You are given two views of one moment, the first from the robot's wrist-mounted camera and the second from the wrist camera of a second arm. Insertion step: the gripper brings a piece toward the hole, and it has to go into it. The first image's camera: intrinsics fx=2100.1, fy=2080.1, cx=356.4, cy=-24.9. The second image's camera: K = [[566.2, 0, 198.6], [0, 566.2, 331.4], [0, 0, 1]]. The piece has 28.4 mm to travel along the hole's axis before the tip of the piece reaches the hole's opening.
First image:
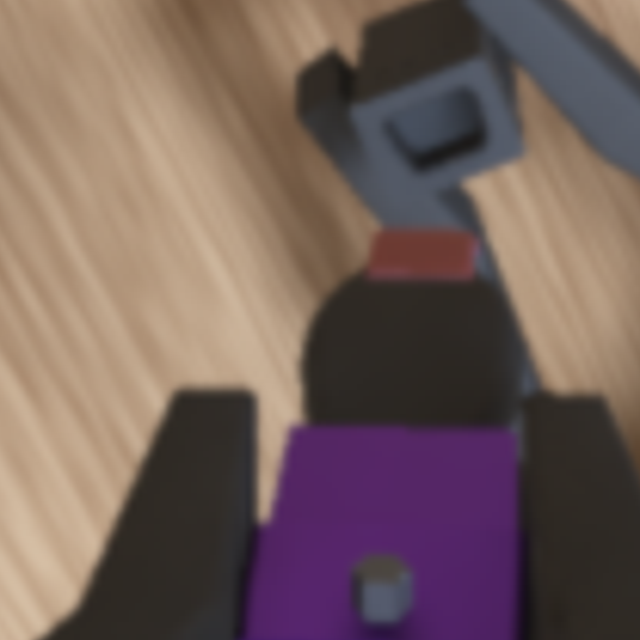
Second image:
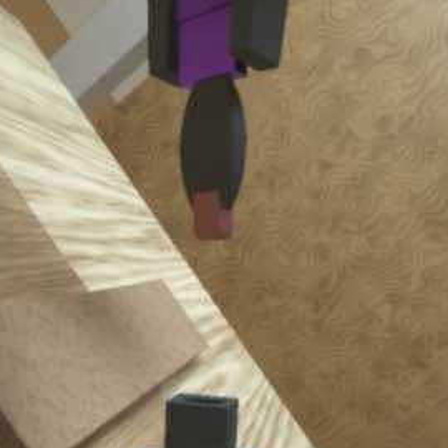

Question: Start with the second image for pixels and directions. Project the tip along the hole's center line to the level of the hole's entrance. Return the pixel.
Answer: (204,397)
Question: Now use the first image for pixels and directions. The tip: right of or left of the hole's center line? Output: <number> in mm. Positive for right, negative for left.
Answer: -1
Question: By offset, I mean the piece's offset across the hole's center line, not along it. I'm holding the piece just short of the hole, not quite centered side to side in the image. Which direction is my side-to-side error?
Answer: Leftward.
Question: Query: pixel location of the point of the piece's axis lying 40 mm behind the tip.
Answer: (387,595)
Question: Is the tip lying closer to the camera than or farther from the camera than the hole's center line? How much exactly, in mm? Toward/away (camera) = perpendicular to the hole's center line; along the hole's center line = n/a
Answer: closer, 2 mm
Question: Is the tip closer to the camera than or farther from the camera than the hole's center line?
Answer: closer
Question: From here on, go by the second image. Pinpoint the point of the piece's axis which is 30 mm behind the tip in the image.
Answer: (212,65)
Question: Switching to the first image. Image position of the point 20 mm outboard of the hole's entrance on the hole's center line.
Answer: (439,229)
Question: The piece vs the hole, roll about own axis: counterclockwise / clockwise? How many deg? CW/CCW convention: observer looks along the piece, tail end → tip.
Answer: clockwise, 23 deg
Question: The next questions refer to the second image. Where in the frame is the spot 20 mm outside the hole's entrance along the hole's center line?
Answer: (208,287)
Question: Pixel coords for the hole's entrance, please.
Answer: (203,399)
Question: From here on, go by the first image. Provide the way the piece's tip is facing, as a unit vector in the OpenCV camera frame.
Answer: [0.07, -0.28, 0.96]
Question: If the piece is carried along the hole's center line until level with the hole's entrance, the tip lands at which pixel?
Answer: (425,112)
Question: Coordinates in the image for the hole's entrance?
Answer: (438,133)
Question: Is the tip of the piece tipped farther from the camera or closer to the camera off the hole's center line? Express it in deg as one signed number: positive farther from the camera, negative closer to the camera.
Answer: -1
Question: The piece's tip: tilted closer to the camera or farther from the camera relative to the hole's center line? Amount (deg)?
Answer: closer, 1 deg
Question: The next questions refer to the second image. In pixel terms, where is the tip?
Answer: (211,239)
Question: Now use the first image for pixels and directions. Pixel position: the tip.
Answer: (424,252)
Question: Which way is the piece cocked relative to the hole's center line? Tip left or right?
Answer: right
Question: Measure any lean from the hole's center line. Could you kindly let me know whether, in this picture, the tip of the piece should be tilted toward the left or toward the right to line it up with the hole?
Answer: The tip should be tilted toward the left.
